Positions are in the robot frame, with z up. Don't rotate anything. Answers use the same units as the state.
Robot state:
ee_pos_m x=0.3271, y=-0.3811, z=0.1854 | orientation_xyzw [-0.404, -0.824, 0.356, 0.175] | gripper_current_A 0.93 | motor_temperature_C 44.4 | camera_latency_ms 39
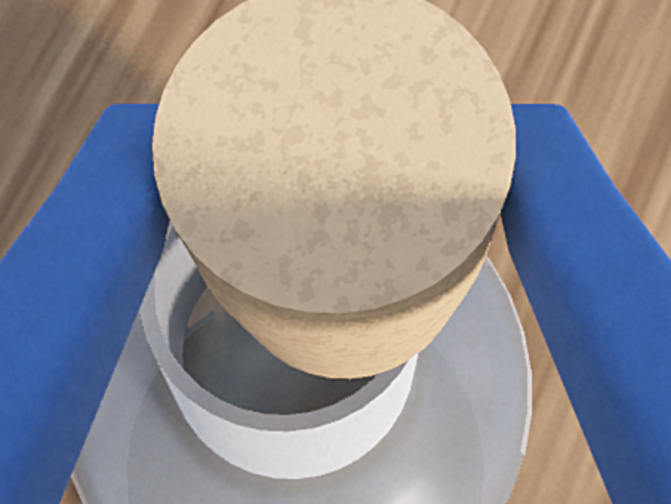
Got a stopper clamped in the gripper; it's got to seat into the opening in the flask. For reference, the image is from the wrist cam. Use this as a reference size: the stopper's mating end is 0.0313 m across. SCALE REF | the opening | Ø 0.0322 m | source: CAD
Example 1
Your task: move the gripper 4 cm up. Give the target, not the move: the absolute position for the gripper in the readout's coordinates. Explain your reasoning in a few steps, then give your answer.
Now at x=0.3271, y=-0.3811, z=0.1854
Move by x=0.0000, y=0.0000, z=0.0400
x: 0.3271 + 0.0000 = 0.3271
y: -0.3811 + 0.0000 = -0.3811
z: 0.1854 + 0.0400 = 0.2254
Answer: x=0.3271, y=-0.3811, z=0.2254

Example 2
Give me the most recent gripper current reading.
0.93 A
